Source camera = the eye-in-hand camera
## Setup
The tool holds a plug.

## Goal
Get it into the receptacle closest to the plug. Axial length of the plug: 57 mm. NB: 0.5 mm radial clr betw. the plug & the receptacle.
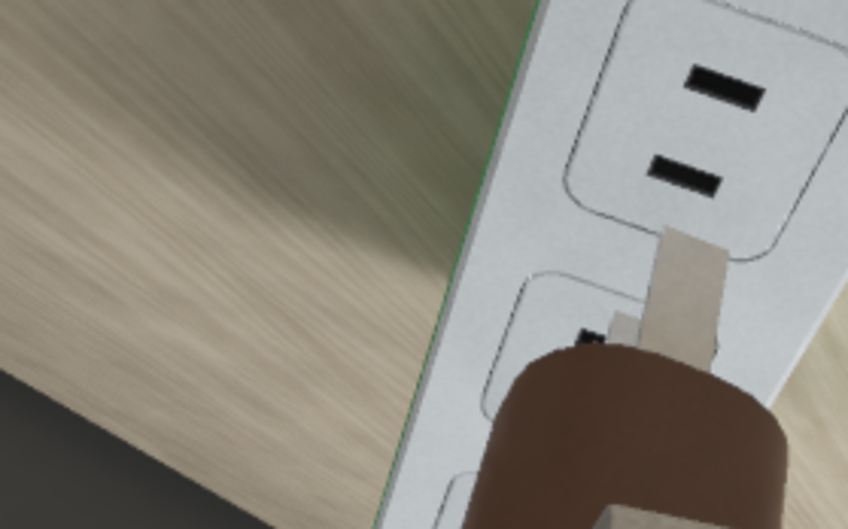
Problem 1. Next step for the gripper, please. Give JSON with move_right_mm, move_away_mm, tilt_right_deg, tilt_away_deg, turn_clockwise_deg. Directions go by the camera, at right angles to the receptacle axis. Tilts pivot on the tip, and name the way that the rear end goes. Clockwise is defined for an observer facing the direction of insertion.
{"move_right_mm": 0.4, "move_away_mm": 0.9, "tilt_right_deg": 0, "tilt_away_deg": -3, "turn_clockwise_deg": -4}

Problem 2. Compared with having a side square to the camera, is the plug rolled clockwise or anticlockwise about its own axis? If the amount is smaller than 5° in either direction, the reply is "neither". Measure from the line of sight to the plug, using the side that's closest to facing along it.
Clockwise
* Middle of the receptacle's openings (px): [703, 133]
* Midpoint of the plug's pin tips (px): [668, 283]
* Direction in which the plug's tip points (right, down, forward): [0.21, -0.68, 0.70]
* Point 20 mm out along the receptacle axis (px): [679, 253]
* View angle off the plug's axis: 46.0°
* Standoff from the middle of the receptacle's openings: 25.6 mm
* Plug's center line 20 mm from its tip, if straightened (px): [635, 445]
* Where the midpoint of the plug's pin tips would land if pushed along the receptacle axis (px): [701, 125]
